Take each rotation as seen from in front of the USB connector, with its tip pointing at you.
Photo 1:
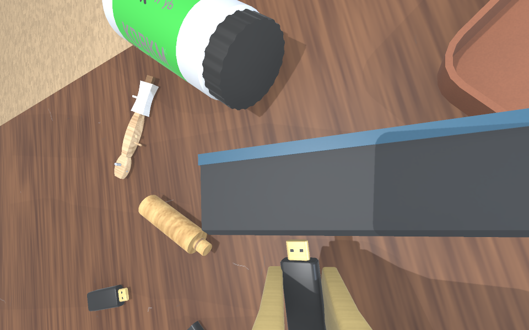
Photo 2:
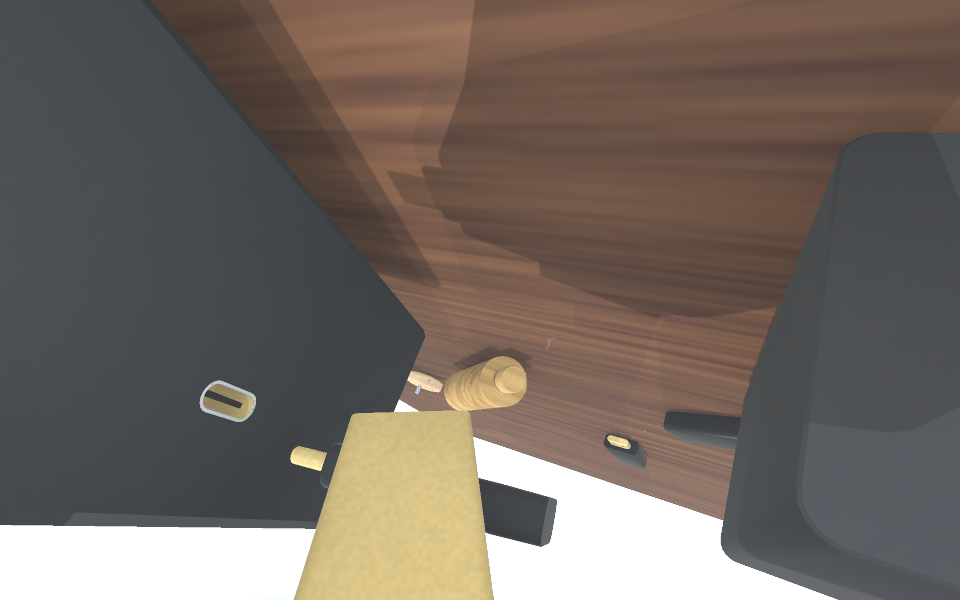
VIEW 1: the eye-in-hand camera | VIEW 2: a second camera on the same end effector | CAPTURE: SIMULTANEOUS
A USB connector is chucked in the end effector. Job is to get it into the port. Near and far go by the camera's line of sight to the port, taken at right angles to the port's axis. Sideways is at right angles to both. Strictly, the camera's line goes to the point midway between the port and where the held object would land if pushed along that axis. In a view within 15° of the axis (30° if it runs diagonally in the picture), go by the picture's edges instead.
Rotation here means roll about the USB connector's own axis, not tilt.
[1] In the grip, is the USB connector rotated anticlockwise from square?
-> no
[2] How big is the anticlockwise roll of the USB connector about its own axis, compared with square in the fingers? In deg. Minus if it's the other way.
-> -23
